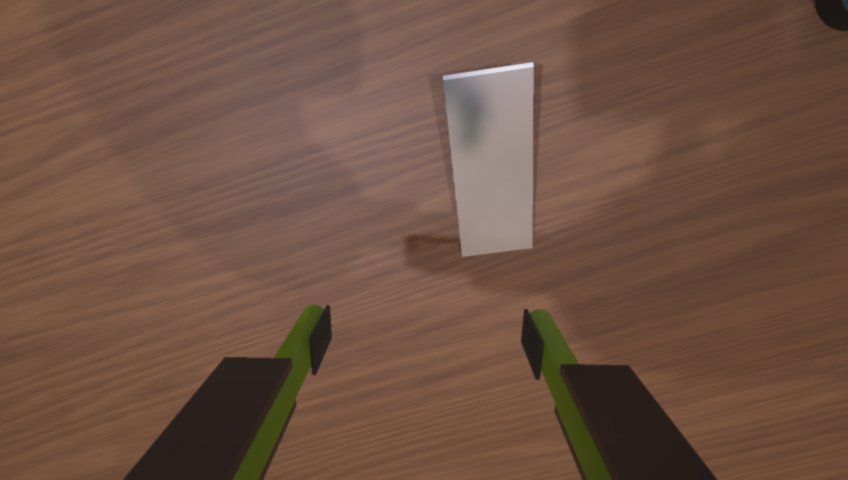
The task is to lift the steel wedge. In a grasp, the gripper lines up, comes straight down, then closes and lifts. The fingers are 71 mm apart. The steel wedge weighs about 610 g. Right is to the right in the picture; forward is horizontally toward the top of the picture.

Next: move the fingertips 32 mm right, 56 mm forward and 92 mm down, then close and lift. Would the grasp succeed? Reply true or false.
false
